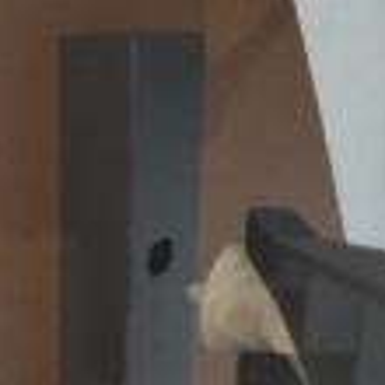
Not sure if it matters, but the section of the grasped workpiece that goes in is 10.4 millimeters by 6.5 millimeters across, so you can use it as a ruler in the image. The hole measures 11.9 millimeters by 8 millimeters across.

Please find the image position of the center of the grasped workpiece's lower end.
(191, 290)
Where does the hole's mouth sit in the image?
(160, 257)
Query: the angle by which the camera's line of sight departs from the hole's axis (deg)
64°
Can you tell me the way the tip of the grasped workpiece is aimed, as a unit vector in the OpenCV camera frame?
[-0.83, -0.16, 0.53]
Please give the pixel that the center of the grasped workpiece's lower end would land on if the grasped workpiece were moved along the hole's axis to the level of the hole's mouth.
(141, 280)
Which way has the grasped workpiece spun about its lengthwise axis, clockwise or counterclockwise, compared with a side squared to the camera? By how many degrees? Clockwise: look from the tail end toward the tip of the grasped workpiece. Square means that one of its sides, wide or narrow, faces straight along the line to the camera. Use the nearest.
Unclear from this view: probably between 0° and 33° counterclockwise. A closer look or another angle would help.
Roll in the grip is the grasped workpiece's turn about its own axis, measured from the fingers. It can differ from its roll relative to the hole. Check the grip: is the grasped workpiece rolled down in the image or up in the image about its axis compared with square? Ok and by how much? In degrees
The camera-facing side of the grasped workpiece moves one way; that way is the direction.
Unclear from this view: probably between 28° up and 4° down. I'd look again from closer, or from another side.
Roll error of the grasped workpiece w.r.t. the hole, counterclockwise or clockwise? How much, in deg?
Hard to tell from this view: probably between 16° clockwise and 17° counterclockwise. I'd look again from closer, or from another side.
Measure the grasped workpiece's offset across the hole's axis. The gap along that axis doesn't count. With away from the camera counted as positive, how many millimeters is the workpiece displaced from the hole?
-7.0 mm
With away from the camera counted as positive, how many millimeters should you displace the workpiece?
7.0 mm
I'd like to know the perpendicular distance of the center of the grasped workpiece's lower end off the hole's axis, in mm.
9.0 mm
